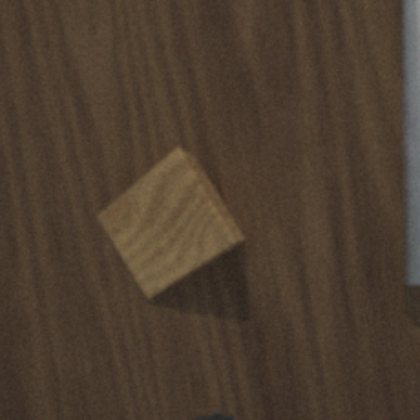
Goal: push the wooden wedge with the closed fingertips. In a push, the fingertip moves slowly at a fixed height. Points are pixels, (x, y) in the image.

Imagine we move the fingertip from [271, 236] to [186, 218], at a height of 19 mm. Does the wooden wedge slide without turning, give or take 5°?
No.
